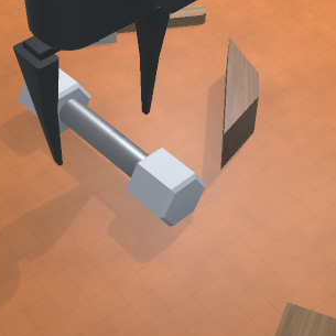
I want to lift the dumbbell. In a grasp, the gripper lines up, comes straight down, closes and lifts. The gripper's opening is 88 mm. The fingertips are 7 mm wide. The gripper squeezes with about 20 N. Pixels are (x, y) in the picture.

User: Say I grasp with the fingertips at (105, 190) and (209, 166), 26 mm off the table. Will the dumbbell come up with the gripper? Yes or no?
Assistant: No
